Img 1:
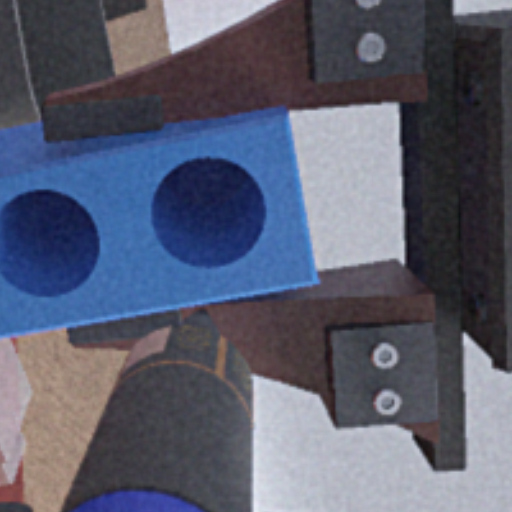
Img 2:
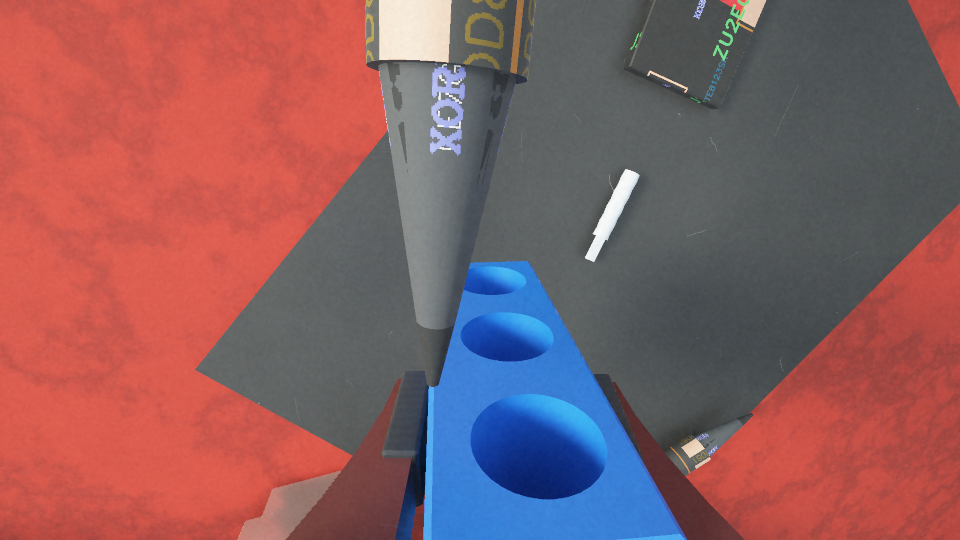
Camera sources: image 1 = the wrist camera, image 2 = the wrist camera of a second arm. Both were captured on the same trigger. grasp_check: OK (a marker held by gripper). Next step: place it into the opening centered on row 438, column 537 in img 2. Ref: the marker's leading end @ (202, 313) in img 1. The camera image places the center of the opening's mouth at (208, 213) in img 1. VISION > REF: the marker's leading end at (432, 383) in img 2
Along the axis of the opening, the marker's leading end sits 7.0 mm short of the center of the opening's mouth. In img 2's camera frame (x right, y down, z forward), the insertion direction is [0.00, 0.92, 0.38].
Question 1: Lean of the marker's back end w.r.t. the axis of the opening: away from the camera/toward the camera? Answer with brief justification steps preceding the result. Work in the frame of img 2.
If it were straight, the marker would be seen about 52° from end-on
It's seen about 55° from end-on
Its back end leans 55 - 52 = 3° away from the camera, so its leading end points toward the camera
Answer: Away

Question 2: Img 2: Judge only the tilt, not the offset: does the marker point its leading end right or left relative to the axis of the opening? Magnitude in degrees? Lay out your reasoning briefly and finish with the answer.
Leading end at (432, 383)
30 mm back along its center line: (445, 138)
If it were straight, that would be at (420, 138)
The difference has a component of 22.5 px right
At about 9.76 px/mm, that's 22.5 / 9.76 = 2.3 mm
Its back end leans asin(2.3 / 30) = 4° that way, so its leading end points left
Answer: 4° left

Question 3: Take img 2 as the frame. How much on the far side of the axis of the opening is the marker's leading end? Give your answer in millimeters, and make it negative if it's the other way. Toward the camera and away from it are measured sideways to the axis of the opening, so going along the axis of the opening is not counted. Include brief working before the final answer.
Img 2: leading end at (432, 383), opening at (537, 438)
Img 1: leading end at (202, 313), opening at (208, 213)
Let g be the gap along the axis, d the offset away from img 2's camera, and s the offset to the right in img 2
s ≈ -13.6 mm
In img 2 it looks 4.8 mm out along the axis: 0.71 g + 0.69 d + 0.12 s = 4.8
In img 1 it looks -1.8 mm across the axis (right is positive): -1.0 d - 0.01 s = -1.8
Solving: g = 7.2 mm, d = 1.9 mm
Answer: 1.9
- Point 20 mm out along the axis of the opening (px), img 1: (210, 247)
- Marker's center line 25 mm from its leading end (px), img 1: (191, 362)
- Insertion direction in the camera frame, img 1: [0.11, -0.25, 0.96]
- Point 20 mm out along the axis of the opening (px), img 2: (547, 301)
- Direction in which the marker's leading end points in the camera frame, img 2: [-0.08, 0.94, 0.33]
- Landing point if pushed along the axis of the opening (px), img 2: (435, 425)
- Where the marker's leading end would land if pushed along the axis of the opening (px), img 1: (201, 298)
